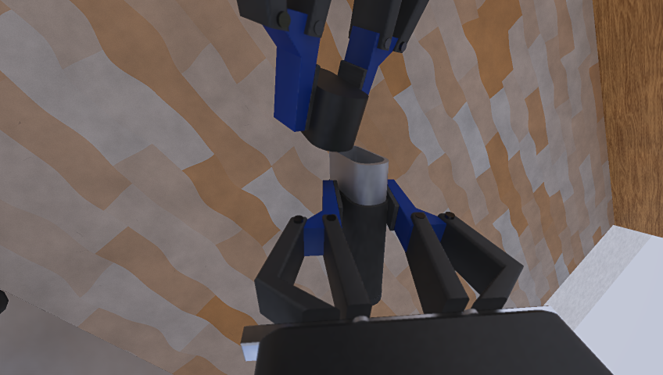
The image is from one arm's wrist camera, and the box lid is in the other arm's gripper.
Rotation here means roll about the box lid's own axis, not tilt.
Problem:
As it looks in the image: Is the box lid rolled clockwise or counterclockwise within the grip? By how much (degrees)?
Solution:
clockwise, 16°
